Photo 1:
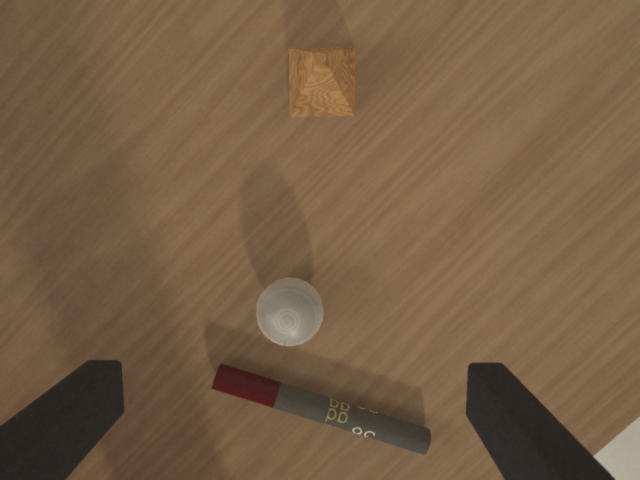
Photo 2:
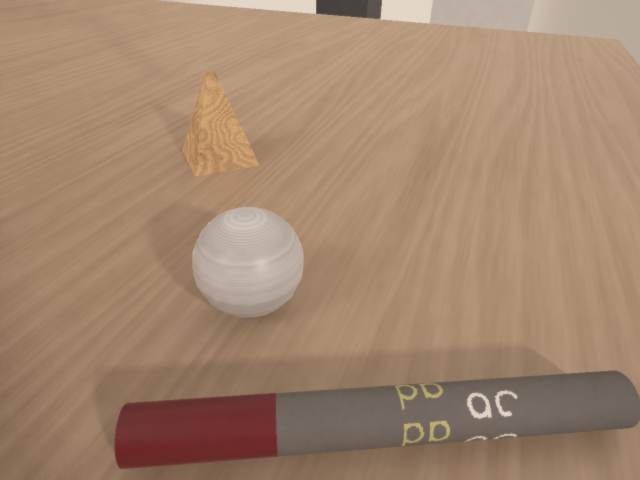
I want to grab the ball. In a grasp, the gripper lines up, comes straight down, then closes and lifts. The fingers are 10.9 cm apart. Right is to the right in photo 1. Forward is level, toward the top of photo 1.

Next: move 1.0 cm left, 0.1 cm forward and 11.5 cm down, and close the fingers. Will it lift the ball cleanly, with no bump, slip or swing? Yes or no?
Yes
